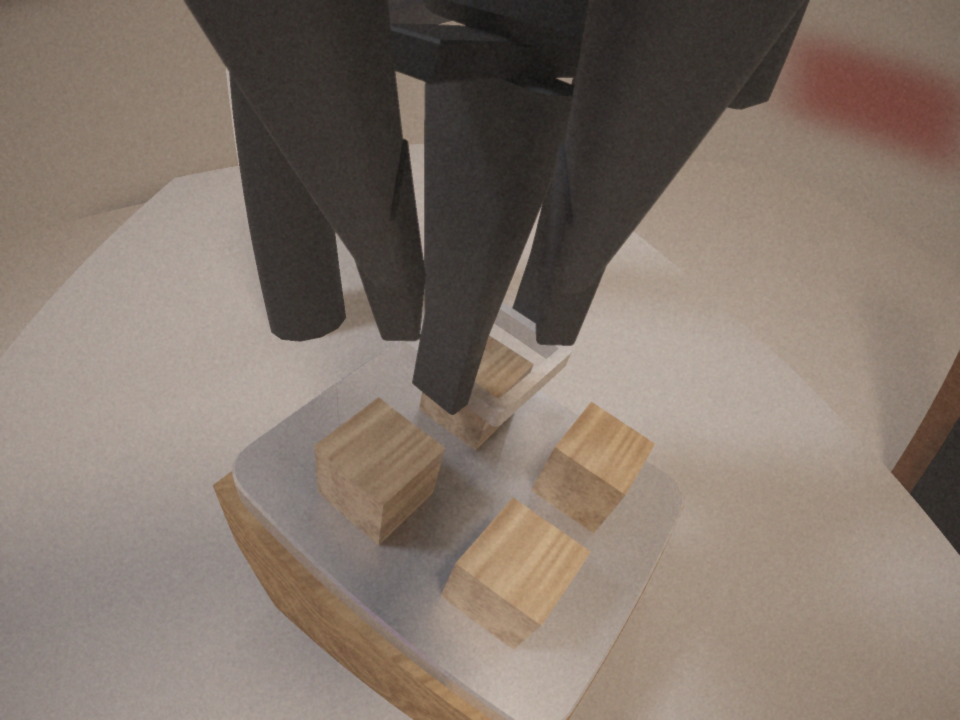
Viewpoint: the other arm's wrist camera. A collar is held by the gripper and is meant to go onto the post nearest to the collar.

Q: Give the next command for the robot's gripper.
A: Roll the collar 3 degrees anticlockwise, as seen from its back end. Then guide it straight on.
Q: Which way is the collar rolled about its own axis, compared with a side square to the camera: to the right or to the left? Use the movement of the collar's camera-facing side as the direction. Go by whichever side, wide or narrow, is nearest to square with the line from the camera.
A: Left
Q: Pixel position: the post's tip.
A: [482, 362]
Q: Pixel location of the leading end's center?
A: [485, 358]
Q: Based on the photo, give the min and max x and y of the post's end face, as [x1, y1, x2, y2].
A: [428, 325, 533, 403]
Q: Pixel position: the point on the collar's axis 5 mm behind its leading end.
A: [488, 346]
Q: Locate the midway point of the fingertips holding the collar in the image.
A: [490, 357]
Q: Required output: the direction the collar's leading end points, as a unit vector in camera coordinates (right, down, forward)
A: [-0.19, 0.70, 0.68]
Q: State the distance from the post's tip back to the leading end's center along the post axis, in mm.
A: 0.6 mm
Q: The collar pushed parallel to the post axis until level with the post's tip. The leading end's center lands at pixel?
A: [484, 360]
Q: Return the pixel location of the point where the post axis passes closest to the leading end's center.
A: [483, 360]
